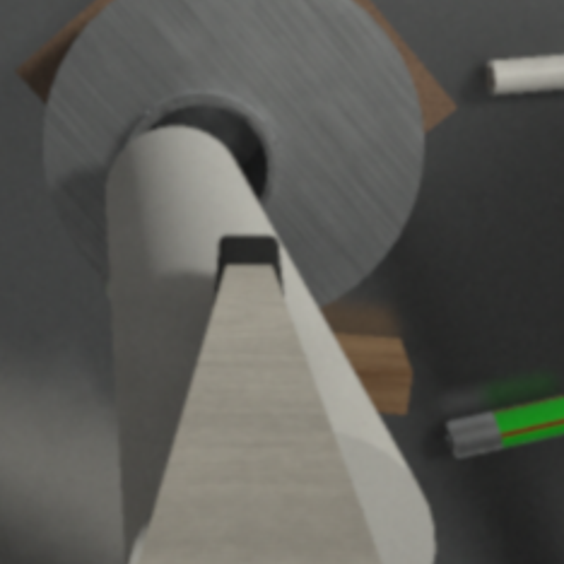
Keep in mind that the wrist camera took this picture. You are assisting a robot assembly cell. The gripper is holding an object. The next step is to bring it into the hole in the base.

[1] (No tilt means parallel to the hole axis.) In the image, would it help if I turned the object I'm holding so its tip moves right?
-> Yes

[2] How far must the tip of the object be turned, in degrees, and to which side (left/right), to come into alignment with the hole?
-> 9.9 degrees, right

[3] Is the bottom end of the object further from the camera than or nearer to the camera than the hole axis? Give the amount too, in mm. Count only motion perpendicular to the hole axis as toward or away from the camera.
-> 1.4 mm further

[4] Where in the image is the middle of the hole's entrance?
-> (201, 171)

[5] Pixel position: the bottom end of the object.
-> (174, 192)

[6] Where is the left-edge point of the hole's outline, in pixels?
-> (136, 157)

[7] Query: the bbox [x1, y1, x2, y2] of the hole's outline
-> [135, 106, 268, 234]

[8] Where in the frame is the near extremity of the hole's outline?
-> (215, 107)

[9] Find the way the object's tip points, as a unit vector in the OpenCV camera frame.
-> [-0.17, -0.21, 0.96]

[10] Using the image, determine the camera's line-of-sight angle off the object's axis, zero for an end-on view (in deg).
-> 19.4

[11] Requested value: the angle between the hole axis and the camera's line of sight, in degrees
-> 17.1

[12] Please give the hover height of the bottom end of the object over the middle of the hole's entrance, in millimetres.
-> 14.6

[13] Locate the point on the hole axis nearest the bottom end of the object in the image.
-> (198, 190)

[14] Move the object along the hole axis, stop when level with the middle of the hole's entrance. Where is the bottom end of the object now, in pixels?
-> (179, 172)

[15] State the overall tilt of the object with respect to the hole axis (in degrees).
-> 10.0
